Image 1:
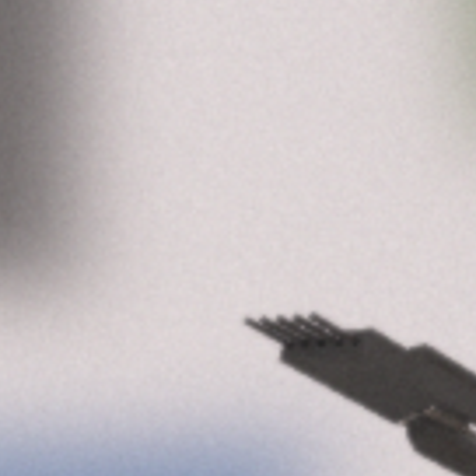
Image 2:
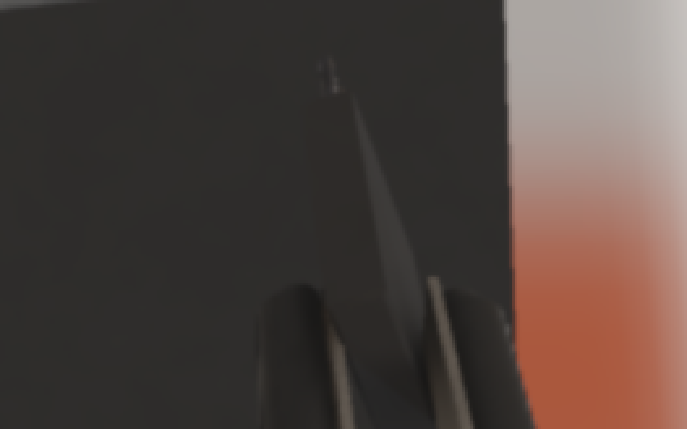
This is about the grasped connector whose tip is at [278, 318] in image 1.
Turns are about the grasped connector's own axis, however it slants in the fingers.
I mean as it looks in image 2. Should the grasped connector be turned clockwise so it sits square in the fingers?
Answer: yes

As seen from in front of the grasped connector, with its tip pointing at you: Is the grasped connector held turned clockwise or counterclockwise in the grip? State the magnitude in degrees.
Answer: clockwise, 22 degrees

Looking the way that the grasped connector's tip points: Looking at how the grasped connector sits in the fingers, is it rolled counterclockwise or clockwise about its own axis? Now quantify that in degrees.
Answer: counterclockwise, 22 degrees
